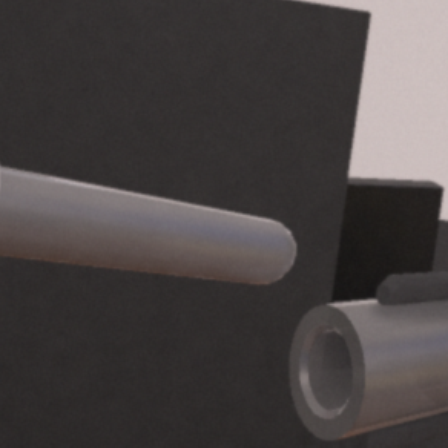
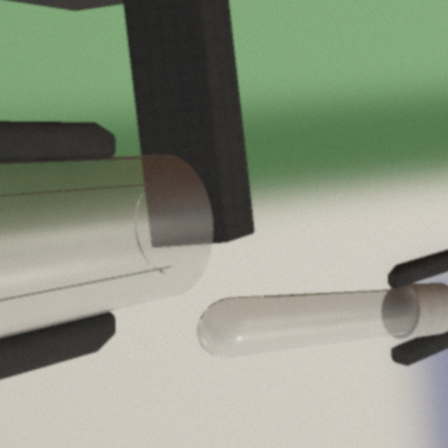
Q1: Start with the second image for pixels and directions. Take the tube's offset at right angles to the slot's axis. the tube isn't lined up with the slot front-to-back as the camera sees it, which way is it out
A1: back, away from the camera
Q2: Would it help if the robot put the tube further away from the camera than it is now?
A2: No
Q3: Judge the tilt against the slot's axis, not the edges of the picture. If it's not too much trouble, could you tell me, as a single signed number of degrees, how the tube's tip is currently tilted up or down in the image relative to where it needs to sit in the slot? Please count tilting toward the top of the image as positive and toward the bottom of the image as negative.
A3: +11°
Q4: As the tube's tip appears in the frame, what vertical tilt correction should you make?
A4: Tip tilted down
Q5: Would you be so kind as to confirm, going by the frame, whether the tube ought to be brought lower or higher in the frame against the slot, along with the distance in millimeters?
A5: Higher, 15 mm
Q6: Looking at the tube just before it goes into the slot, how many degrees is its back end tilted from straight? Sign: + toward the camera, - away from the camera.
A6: +3°
